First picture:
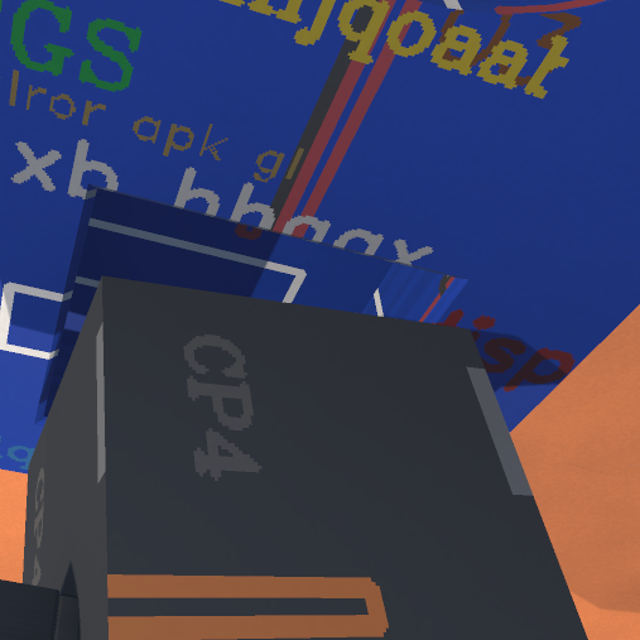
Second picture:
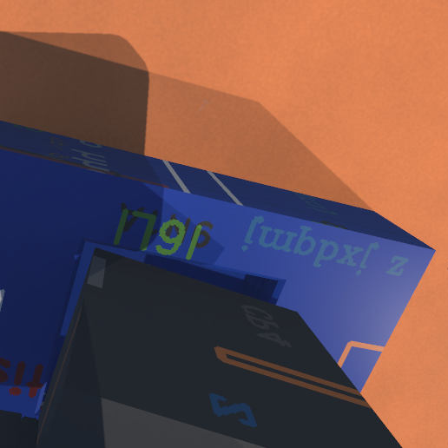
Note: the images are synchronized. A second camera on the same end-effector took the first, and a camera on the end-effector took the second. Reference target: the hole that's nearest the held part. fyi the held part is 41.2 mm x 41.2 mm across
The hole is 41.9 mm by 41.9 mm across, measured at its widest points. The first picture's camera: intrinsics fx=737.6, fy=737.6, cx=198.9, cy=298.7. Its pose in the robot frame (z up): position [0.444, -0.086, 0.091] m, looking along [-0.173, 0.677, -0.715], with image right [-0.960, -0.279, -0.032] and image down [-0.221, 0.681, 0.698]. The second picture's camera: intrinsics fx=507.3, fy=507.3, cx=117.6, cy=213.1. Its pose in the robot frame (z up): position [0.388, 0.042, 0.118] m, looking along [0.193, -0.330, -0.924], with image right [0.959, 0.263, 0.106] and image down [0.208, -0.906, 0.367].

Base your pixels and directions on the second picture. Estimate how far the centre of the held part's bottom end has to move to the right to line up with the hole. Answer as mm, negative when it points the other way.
0.3

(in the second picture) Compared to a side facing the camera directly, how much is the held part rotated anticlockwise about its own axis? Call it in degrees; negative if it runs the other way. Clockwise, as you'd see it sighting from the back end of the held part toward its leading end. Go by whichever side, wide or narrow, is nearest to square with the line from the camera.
-25.3

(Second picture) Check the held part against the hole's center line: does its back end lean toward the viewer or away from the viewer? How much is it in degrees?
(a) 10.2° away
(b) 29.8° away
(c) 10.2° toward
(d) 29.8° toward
c

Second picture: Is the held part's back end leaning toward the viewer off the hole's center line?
Yes

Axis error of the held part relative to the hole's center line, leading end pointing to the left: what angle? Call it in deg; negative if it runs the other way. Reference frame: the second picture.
-4.8

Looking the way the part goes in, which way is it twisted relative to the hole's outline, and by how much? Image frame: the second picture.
Clockwise, 3.2°

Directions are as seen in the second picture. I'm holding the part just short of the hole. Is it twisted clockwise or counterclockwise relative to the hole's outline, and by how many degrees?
Clockwise, 3.2 degrees.
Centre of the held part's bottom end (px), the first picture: [228, 404]
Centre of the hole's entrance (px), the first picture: [226, 360]
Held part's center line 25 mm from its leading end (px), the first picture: [256, 622]
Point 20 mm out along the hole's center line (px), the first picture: [225, 499]
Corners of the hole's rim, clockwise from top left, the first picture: [96, 193], [457, 283], [315, 474], [42, 421]
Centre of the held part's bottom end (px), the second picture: [161, 371]
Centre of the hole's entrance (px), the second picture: [156, 349]
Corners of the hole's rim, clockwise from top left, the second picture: [85, 243], [280, 282], [214, 435], [39, 412]
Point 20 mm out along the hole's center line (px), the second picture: [176, 418]
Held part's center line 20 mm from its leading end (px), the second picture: [169, 436]
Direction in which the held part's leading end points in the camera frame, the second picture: [0.02, -0.23, 0.97]
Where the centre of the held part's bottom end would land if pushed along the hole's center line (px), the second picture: [155, 349]
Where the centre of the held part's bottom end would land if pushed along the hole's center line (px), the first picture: [228, 359]
